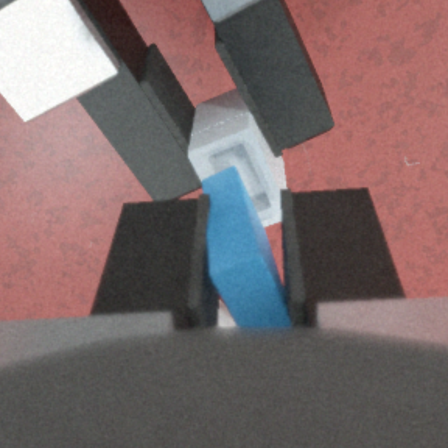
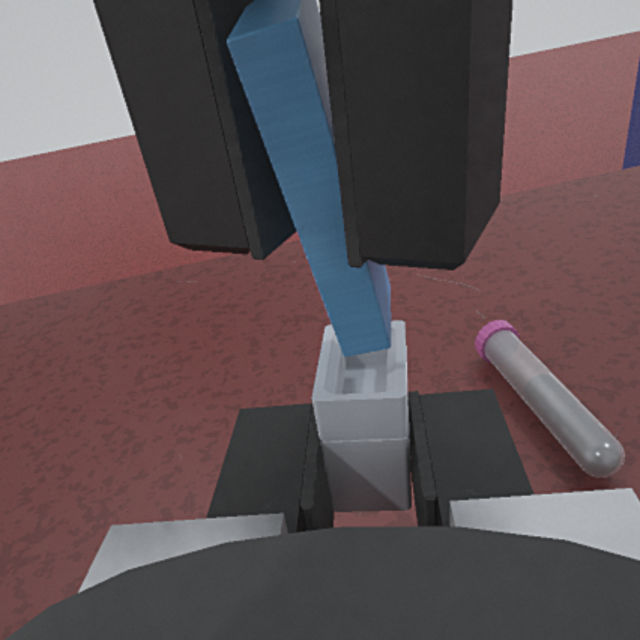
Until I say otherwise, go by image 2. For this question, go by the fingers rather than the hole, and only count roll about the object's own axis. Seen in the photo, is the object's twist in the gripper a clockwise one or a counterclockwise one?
It's a counterclockwise twist.

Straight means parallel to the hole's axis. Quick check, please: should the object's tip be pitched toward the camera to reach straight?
Yes

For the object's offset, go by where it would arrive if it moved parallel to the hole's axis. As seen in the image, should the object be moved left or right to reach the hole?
Left

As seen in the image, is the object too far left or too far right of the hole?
Too far right

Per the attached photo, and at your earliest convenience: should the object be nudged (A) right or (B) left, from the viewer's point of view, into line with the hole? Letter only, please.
B

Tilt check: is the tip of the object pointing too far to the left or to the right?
right
